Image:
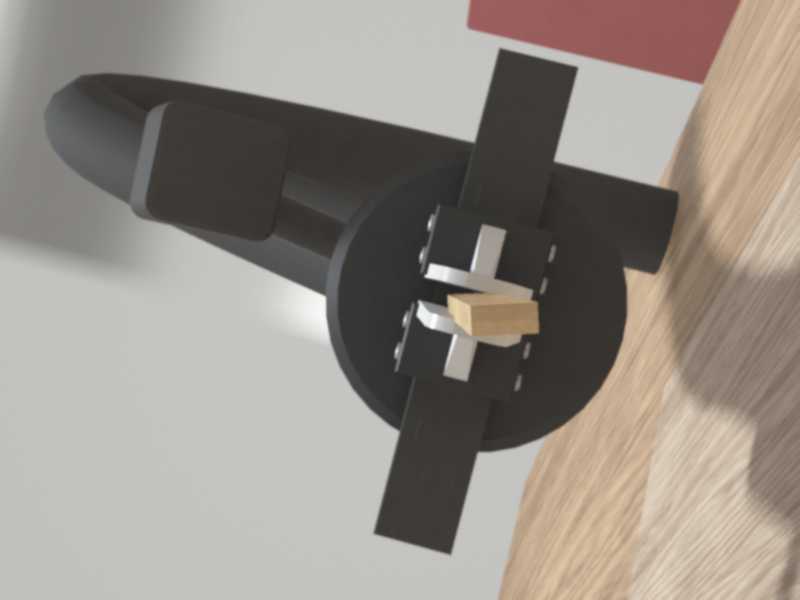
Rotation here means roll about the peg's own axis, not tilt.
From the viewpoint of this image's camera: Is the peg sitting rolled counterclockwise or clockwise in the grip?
Counterclockwise
